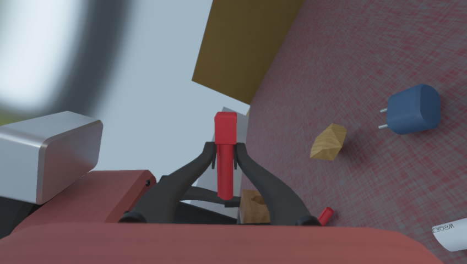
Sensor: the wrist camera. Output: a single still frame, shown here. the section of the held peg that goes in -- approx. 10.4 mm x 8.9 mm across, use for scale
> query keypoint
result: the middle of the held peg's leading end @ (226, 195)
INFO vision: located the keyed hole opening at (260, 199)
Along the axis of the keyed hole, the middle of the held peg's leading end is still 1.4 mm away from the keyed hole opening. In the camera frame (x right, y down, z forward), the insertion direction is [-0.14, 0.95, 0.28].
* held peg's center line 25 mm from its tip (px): (226, 162)
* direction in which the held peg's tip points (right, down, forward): [-0.01, 0.95, 0.30]
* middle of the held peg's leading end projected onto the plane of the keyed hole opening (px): (226, 197)

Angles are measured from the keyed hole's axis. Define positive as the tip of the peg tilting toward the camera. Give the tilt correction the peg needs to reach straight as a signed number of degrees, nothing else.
2

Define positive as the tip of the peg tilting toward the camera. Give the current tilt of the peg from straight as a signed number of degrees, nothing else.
-2

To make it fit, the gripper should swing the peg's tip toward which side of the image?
Left

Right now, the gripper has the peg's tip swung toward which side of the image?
Right

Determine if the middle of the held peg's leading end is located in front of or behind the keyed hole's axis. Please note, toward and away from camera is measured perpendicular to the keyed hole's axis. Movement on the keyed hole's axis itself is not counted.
in front

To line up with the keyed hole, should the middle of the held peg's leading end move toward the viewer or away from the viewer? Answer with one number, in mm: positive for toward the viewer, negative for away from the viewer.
-6.5
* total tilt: 8°
